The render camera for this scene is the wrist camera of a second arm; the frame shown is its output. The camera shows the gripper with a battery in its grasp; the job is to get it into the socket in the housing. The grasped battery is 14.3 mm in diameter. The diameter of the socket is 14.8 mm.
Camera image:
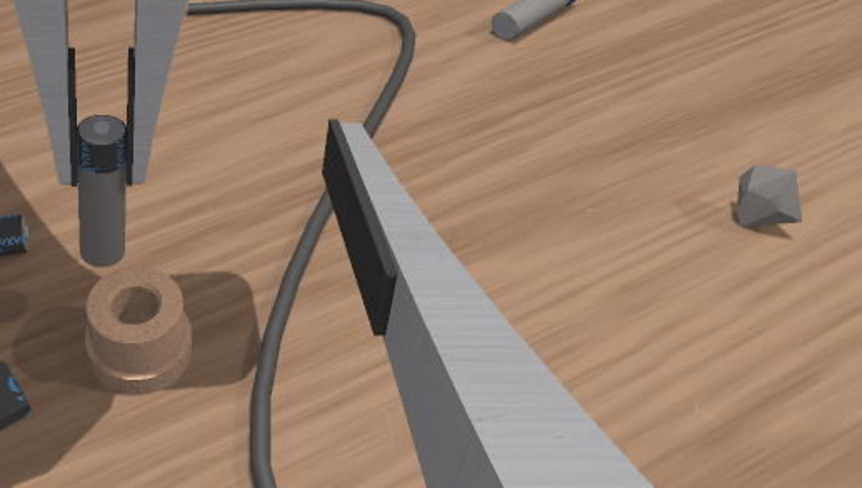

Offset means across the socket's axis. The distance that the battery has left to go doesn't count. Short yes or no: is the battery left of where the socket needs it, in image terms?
Yes
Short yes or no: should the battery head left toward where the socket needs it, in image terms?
No
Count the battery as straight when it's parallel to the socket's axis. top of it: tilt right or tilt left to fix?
left
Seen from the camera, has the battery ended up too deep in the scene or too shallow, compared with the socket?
Too deep
